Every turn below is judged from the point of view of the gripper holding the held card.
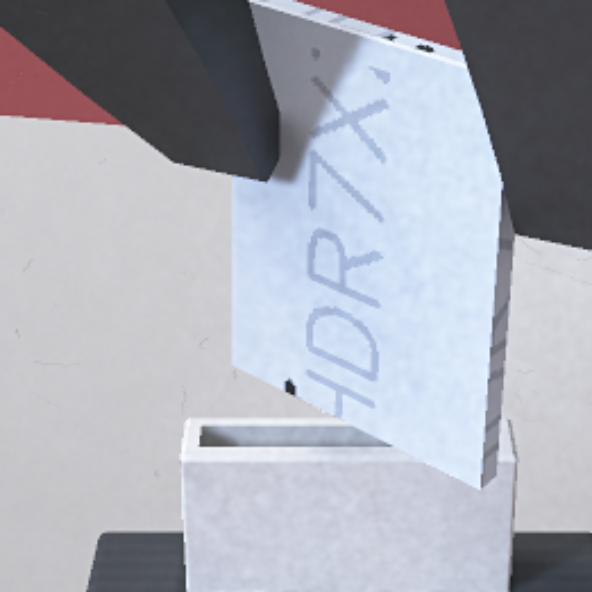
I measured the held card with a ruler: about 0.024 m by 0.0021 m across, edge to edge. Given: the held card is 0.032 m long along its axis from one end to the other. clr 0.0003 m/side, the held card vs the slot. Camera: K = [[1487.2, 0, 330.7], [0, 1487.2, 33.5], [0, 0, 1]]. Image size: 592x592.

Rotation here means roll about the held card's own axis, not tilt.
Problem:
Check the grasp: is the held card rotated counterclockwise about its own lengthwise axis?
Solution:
no

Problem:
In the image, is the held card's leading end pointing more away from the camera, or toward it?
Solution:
away
